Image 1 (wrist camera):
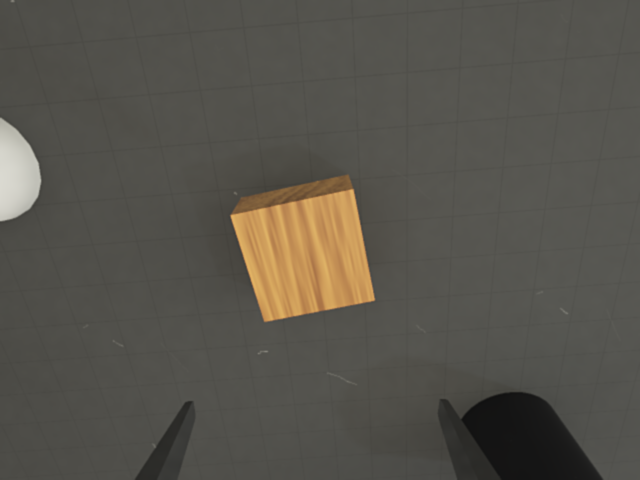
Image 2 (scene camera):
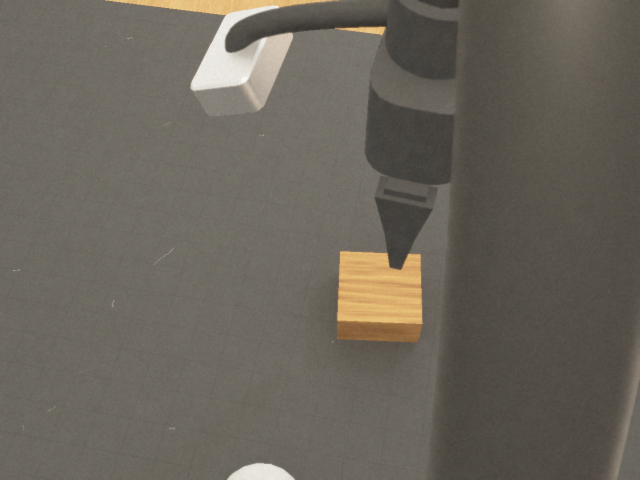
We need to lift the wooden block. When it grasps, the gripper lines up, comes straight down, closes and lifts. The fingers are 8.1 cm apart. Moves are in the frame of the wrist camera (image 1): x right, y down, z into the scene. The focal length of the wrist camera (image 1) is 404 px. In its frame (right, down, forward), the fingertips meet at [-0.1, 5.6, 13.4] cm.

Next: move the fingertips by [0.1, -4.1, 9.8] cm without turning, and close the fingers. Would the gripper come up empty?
No.
